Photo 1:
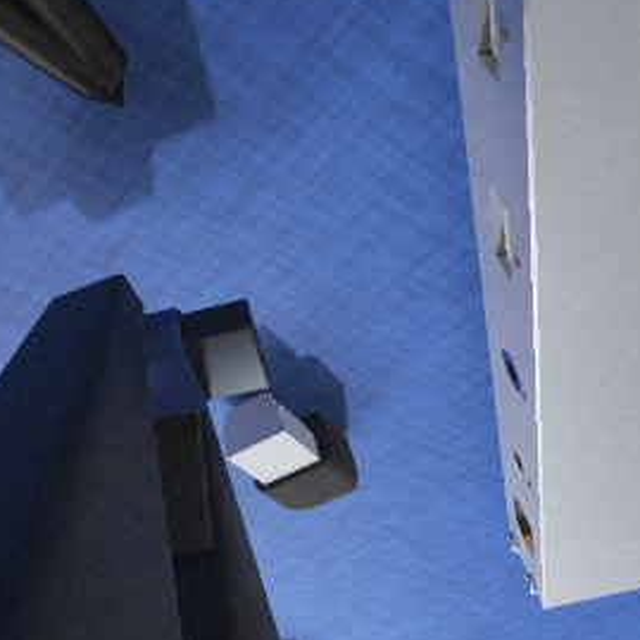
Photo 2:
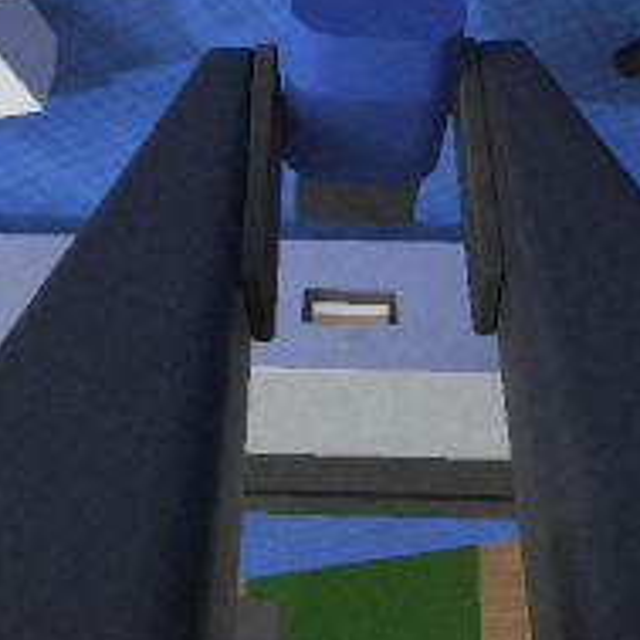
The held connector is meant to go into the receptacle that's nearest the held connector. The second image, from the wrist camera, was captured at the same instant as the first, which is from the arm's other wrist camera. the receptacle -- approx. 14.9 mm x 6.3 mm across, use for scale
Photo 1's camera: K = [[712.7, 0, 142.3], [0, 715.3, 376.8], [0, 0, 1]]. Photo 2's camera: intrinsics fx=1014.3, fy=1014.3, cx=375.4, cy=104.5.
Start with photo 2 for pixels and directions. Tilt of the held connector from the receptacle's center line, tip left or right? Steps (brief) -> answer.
Tip at [353, 203]
30 mm back along its center line: [376, 27]
If it were straight, that would be at [344, 38]
The difference has a component of 33.3 px right
At about 9.75 px/mm, that's 33.3 / 9.75 = 3.4 mm
Its tail end leans asin(3.4 / 30) = 7° that way, so its tip points left
Answer: left
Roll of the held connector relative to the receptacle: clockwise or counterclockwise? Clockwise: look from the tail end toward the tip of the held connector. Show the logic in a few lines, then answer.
Across its tip, its midline runs from [294, 201] to [411, 205]
Matched to the receptacle, that would run from [294, 199] to [411, 208]
So it's rolled about 3° counterclockwise
Answer: counterclockwise
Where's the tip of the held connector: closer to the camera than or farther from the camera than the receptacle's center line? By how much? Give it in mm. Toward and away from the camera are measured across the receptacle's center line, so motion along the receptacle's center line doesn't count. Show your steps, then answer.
Photo 2: tip at [353, 203], receptacle at [349, 306]
Photo 1: tip at [258, 344], receptacle at [501, 235]
Let g be the gap along the axis, d the offset away from photo 2's camera, and s the offset to the right in photo 2
s ≈ 1.4 mm
In photo 2 it looks 12.5 mm out along the axis: 0.48 g + 0.88 d - 0.01 s = 12.5
In photo 1 it looks 35.2 mm out along the axis: 0.98 g + 0.16 d - 0.14 s = 35.2
Solving: g = 37.1 mm, d = -6.0 mm
Answer: closer, 6.0 mm
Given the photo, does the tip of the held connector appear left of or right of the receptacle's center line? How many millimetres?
right, 1.4 mm
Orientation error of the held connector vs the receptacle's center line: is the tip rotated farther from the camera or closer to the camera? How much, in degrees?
closer, 3°
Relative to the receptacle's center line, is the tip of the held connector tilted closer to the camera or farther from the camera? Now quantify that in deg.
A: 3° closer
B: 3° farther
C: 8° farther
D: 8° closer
A
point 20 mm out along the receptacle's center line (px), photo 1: [363, 285]
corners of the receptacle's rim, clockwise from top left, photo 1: [489, 183], [507, 212], [512, 284], [495, 256]
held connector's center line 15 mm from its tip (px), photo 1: [164, 365]
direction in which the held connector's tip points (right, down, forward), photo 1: [0.95, -0.21, -0.24]
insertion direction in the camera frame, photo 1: [0.90, -0.32, -0.28]
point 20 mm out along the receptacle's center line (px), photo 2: [345, 238]
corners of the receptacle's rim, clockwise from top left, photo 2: [303, 287], [397, 289], [397, 325], [300, 323]
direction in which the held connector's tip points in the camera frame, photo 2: [-0.10, 0.68, 0.73]
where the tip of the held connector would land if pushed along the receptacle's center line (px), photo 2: [360, 340]
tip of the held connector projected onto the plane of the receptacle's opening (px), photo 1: [517, 252]
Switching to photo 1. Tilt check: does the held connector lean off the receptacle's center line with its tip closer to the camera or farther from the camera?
farther
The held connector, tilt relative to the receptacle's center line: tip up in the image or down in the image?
down
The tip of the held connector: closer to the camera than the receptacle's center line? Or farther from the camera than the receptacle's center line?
closer
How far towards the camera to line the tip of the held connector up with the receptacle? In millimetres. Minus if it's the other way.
-5.2
